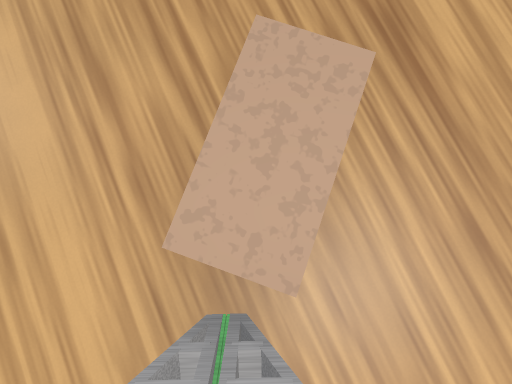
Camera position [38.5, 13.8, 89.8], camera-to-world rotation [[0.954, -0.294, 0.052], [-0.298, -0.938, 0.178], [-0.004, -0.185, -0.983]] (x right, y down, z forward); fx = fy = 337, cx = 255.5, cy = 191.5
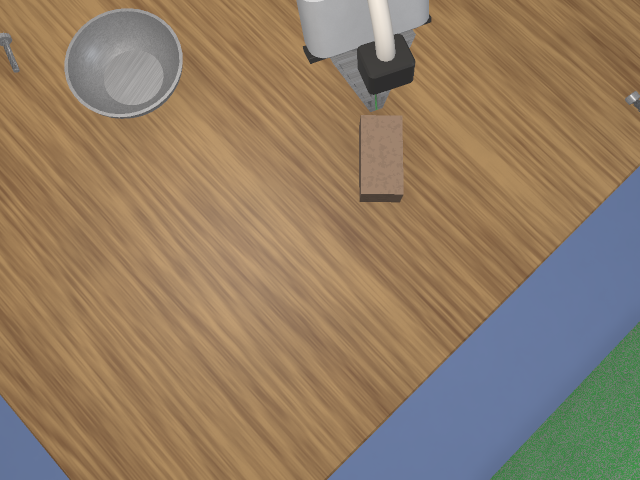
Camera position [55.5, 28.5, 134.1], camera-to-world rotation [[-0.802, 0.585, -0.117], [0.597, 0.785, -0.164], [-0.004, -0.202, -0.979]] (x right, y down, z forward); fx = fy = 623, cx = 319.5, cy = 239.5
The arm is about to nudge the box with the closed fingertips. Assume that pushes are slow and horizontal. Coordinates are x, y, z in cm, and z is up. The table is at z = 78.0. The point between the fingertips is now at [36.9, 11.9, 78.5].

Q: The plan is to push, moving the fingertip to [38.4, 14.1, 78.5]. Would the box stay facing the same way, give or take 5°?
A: Yes.
